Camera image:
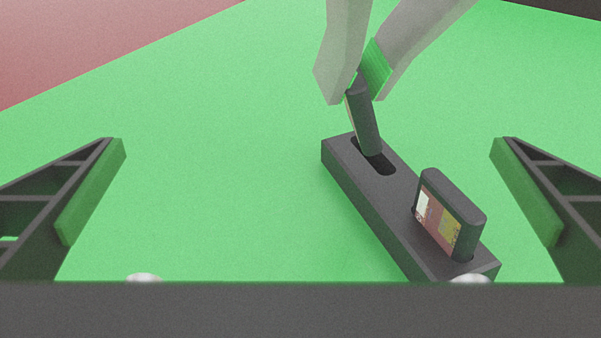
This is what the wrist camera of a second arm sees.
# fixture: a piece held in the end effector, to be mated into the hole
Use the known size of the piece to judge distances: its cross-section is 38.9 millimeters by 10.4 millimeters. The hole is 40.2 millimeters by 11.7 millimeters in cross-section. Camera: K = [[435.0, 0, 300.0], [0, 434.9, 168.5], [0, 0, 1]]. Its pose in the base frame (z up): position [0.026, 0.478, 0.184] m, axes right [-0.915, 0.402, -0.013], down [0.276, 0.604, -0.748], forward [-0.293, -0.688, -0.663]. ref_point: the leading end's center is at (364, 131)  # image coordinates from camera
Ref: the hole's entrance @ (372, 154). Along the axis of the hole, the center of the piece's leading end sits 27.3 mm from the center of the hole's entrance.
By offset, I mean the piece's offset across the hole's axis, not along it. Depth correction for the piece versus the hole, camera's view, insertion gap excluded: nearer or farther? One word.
farther
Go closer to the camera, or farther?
Farther.
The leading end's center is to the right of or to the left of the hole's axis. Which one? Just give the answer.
left
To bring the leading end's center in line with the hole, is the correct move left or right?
right
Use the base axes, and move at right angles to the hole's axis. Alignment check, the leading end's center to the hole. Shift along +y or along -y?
-y
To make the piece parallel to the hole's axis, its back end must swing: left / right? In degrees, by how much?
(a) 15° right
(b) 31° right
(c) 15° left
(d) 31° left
a
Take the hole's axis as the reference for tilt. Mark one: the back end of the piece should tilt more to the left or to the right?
right
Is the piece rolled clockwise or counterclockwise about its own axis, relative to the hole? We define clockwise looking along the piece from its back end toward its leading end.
clockwise
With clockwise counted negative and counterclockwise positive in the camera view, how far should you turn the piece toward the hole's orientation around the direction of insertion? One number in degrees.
+15°
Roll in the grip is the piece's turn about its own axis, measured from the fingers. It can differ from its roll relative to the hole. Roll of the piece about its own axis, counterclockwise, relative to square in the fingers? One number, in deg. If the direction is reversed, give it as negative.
-15
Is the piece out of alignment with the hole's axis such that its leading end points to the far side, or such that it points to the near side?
far side
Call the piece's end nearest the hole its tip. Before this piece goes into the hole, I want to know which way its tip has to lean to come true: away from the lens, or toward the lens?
Toward the lens
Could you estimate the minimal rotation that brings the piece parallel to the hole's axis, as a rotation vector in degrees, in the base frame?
[0, -18, 0]
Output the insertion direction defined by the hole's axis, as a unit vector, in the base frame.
[0.00, 0.00, -1.00]
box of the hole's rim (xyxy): [350, 134, 396, 175]
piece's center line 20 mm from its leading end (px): (357, 103)
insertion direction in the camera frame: [0.01, 0.75, 0.66]
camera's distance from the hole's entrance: 26.1 cm
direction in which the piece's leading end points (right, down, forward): [0.29, 0.63, 0.72]
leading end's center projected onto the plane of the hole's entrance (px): (360, 169)
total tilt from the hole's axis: 18°
